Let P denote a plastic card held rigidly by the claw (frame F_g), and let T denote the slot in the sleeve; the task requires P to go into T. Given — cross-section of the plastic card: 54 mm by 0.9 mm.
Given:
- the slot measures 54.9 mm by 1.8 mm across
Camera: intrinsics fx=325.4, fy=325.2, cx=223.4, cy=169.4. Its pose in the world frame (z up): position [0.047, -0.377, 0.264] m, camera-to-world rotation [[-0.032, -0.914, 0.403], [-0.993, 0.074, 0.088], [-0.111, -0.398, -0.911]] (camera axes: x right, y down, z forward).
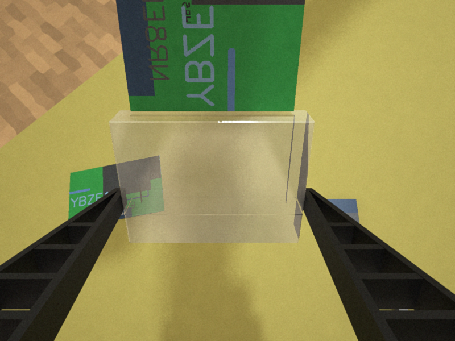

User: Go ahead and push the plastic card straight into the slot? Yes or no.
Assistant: Yes. It's lined up and straight, so guide it straight in.
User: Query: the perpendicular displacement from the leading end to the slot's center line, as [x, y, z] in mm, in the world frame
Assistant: [0.0, 0.0, 0.0]
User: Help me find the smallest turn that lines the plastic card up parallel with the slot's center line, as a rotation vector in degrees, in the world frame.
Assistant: [0, 0, 0]
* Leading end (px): (212, 111)
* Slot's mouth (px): (212, 115)
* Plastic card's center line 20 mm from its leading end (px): (211, 47)
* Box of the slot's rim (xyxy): [130, 114, 293, 116]
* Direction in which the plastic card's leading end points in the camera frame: [0.00, 0.89, 0.45]
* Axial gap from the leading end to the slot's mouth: 0.1 cm
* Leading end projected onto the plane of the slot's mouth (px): (212, 115)
